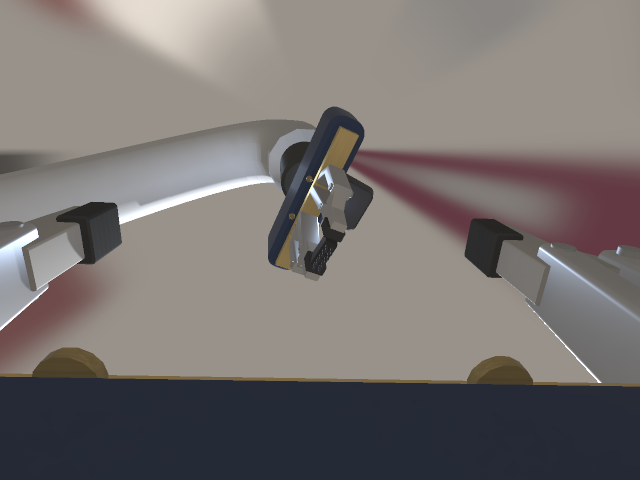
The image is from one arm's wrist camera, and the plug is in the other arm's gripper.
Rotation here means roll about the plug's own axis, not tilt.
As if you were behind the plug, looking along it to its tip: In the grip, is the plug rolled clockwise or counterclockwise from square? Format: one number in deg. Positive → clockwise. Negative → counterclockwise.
-5
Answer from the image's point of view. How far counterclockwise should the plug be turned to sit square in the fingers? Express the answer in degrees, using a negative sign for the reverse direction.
5
